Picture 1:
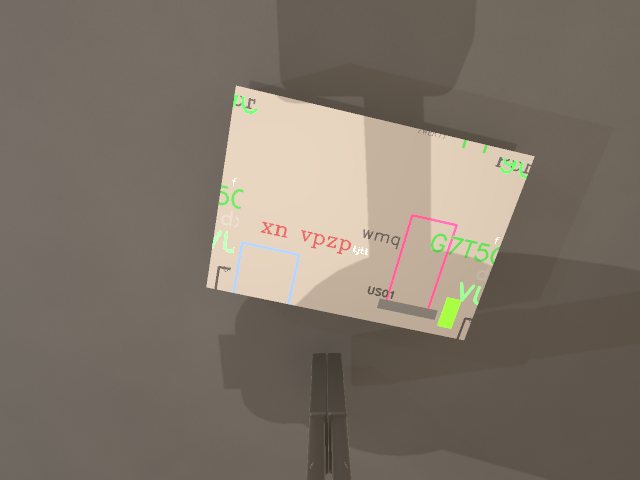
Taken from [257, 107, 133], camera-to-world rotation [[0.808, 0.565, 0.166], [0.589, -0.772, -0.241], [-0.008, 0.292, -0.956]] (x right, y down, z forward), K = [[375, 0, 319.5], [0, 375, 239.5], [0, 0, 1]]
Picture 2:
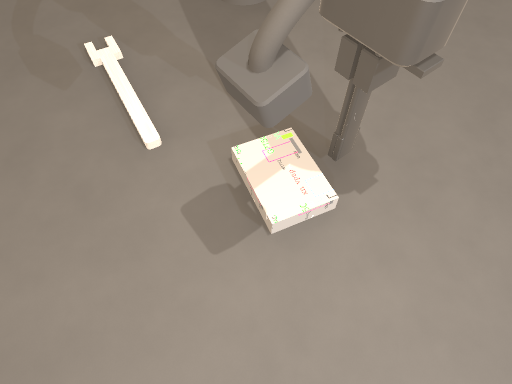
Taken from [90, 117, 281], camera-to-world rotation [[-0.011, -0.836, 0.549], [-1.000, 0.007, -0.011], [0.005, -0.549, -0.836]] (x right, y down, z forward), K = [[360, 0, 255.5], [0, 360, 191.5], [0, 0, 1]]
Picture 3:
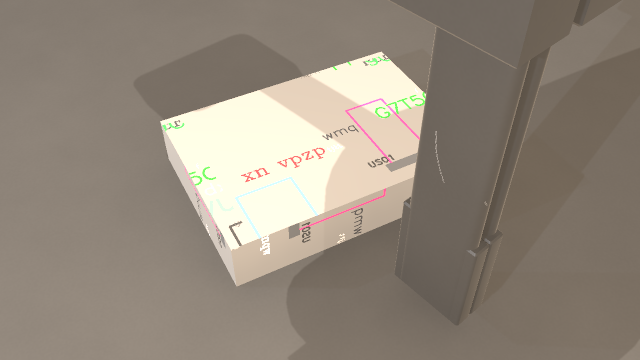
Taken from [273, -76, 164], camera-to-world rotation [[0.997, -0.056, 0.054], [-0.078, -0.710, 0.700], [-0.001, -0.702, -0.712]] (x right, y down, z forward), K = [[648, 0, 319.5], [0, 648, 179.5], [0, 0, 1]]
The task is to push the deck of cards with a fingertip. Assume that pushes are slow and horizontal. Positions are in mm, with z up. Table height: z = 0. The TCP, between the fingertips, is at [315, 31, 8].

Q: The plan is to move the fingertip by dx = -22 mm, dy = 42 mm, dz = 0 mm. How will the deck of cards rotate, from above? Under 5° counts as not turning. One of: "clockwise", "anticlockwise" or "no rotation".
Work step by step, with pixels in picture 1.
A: The push goes from [327, 379] to [347, 269].
In picture 1, it goes mostly up.
The center of mass is at [358, 218].
The push's line passes through the center of mass.
Pushing up, through the center of mass, slides it with almost no turn.
Answer: no rotation
